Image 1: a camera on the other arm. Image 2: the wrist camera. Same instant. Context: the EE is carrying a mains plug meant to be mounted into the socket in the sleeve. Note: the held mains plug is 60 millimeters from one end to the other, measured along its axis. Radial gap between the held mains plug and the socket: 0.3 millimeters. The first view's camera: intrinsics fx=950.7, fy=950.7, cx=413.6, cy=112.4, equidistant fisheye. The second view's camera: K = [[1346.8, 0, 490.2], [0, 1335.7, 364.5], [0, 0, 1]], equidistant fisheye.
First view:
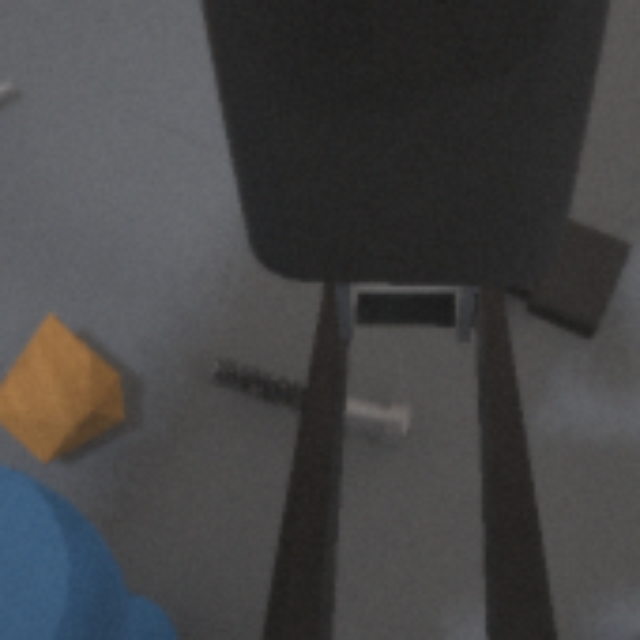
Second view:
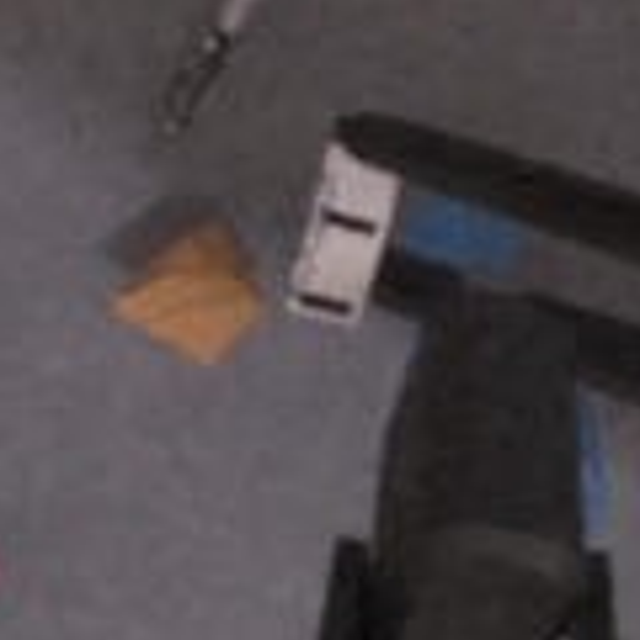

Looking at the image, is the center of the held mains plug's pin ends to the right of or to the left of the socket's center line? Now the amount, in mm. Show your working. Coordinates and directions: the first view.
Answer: Tip at (406, 318), socket at (414, 190)
Gap along the axis ≈ 0.2 mm
Pushed straight in, it lands at (406, 319)
Its miss has a component of 7.4 px left
Scale that way ≈ 8.51 px/mm
Offset = 7.4 / 8.51 = 0.9 mm
Final answer: left, 0.9 mm
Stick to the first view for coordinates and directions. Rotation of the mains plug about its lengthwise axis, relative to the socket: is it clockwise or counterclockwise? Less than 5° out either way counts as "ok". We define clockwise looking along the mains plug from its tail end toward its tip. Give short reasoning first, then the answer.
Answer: Across its tip, its midline runs from (342, 316) to (469, 320)
Matched to the socket, that would run from (342, 317) to (469, 319)
So it's rolled about 1° clockwise
Final answer: ok
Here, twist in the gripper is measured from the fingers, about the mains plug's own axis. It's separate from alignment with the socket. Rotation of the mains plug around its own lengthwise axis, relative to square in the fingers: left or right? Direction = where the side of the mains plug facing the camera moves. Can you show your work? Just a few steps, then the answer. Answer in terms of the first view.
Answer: Across its tip, its midline runs from (342, 316) to (469, 320)
Square in the fingers, that would run from (343, 331) to (467, 305)
So it's rolled about 16° left
Final answer: left
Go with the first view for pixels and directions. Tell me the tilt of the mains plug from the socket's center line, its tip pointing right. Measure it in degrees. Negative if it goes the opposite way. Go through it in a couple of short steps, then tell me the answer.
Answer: Tip at (406, 318)
30 mm back along its center line: (405, 136)
If it were straight, that would be at (405, 136)
The difference has a component of 0.0 px right
At about 11.48 px/mm, that's 0.0 / 11.48 = 0.0 mm
Its tail end leans asin(0.0 / 30) = 0° that way
Final answer: 0
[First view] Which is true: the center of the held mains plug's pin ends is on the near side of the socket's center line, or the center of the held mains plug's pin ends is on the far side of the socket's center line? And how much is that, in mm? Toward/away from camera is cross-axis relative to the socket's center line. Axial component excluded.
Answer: near side, 18.8 mm
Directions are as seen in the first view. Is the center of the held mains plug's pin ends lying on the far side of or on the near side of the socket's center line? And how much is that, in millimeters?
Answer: near side, 18.8 mm
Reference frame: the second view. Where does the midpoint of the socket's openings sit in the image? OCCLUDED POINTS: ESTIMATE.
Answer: (337, 264)
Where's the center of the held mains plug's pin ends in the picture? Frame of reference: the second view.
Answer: (477, 306)
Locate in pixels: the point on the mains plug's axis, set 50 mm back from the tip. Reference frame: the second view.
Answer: (468, 580)
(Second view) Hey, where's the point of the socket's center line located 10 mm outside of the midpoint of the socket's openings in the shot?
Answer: (328, 306)
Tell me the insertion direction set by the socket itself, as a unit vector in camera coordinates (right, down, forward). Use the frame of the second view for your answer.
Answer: [0.01, -0.58, 0.82]
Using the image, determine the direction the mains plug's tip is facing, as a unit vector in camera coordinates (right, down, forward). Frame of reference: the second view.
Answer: [0.01, -0.58, 0.82]
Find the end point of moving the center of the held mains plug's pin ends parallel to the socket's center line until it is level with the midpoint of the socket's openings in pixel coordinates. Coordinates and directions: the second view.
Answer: (477, 306)
